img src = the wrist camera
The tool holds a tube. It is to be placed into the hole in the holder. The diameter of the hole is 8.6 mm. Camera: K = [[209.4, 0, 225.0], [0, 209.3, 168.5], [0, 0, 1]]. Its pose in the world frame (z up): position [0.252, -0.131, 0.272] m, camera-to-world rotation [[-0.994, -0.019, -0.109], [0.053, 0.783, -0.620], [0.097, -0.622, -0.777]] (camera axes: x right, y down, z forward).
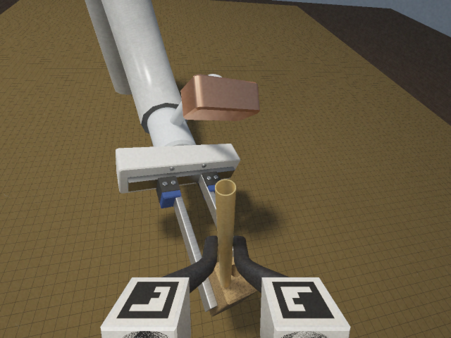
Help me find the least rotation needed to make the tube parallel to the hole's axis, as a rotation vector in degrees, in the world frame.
[-1, -18, -2]

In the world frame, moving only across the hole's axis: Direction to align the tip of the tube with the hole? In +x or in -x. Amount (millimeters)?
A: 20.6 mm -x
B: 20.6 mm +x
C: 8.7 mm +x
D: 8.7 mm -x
D

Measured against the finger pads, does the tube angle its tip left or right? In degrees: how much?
0.0 degrees

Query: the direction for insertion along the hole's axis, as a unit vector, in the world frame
[0.22, 0.09, -0.97]

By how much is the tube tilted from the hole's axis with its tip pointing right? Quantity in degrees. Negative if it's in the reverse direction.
18.2

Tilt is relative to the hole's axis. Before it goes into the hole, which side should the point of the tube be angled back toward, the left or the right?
It should be angled back toward the left.

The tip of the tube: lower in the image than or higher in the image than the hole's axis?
Lower

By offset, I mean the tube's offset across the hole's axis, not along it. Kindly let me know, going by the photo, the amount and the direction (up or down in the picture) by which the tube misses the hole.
Down, 8.9 mm

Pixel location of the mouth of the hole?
[235, 270]

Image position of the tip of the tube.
[225, 281]

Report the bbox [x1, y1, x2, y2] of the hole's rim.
[229, 264, 240, 277]

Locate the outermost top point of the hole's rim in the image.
[234, 264]

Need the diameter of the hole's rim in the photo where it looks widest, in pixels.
13

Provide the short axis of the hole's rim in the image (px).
11

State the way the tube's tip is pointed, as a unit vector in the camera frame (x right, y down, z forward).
[0.00, 0.71, 0.71]

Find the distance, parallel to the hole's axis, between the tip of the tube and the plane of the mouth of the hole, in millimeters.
3.4 mm

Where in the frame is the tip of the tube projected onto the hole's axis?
[236, 268]

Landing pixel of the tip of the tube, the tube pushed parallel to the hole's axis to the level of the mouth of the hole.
[223, 283]
